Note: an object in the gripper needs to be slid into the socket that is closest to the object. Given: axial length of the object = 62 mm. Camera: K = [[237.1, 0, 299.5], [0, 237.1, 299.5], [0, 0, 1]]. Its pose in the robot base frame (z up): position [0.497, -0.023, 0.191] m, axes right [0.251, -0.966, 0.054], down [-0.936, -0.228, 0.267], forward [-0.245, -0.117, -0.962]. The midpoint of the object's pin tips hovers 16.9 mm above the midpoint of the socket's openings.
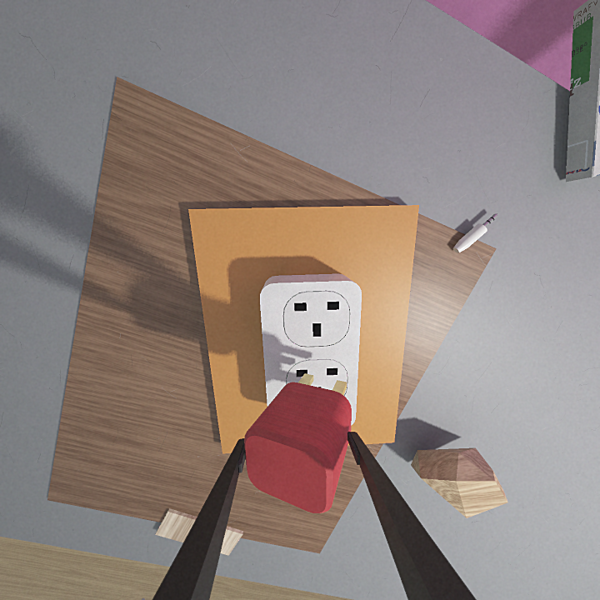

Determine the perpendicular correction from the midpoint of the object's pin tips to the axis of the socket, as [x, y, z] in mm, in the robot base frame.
[-5.4, 1.9, 0.0]
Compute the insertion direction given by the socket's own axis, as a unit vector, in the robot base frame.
[0.00, 0.00, -1.00]
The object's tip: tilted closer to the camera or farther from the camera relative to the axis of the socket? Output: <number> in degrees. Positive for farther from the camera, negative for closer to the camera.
8
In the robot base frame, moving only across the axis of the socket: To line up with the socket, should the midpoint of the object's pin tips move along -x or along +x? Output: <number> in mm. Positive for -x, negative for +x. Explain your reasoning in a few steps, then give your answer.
Move right ≈ -4.1 mm, along [0.45, -0.89, 0.00]
Move farther from the camera ≈ 4.0 mm, along [-0.89, -0.45, 0.00]
x: -4.1 × 0.45 + 4.0 × -0.89 = -5.4 mm
Answer: 5.4
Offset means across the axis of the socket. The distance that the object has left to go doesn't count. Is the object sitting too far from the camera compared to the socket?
No
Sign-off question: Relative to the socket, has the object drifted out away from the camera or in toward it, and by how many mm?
In toward the camera, 4.0 mm
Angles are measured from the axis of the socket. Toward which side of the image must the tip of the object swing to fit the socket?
Left
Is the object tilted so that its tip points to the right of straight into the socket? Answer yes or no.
yes
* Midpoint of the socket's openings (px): [317, 383]
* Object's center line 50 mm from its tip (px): [294, 452]
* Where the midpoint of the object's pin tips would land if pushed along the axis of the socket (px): [321, 378]
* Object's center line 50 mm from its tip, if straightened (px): [342, 463]
